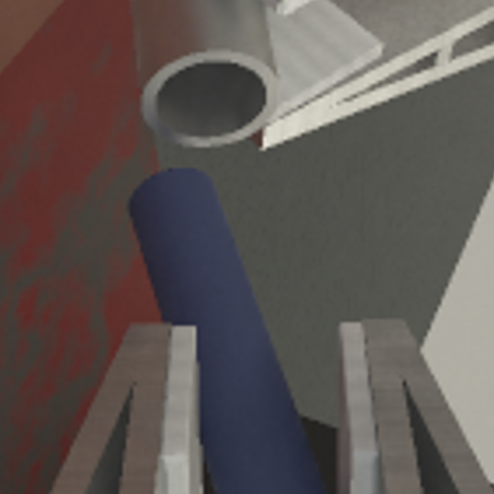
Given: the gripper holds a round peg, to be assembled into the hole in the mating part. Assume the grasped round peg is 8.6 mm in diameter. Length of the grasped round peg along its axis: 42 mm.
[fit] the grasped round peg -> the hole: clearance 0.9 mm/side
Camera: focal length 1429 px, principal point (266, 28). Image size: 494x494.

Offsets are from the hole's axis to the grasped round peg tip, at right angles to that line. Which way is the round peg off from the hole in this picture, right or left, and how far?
Left, 5.0 mm
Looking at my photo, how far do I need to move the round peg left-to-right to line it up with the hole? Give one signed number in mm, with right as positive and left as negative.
+5.0 mm
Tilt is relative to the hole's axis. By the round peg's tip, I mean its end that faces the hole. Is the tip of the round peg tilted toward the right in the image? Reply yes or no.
no
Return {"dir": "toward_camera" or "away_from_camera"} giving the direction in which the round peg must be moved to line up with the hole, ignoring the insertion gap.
{"dir": "toward_camera"}
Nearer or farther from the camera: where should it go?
nearer
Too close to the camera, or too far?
Too far.
